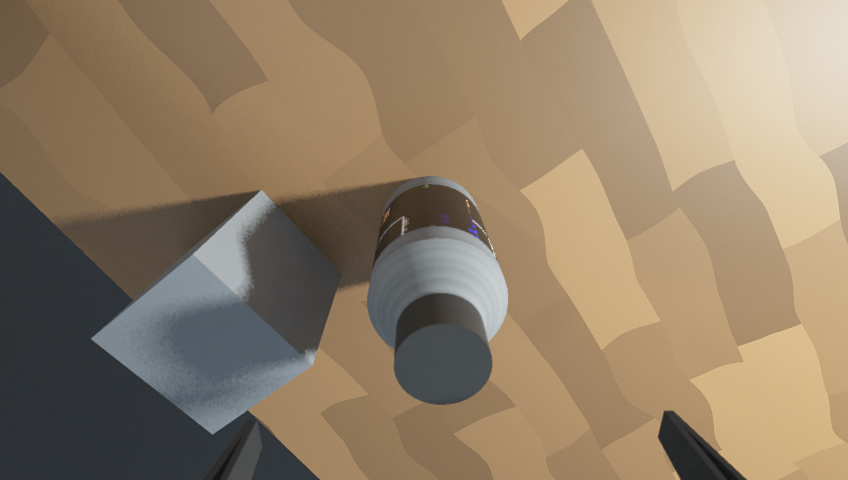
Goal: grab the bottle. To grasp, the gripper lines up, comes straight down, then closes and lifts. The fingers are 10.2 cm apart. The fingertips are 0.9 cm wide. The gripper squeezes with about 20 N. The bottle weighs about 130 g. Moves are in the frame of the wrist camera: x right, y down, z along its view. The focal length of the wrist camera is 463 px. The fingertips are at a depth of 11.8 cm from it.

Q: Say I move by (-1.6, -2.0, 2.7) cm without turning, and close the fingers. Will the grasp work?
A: Yes.

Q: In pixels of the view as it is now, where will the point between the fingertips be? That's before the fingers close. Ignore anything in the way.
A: (403, 330)

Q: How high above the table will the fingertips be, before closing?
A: 9.8 cm
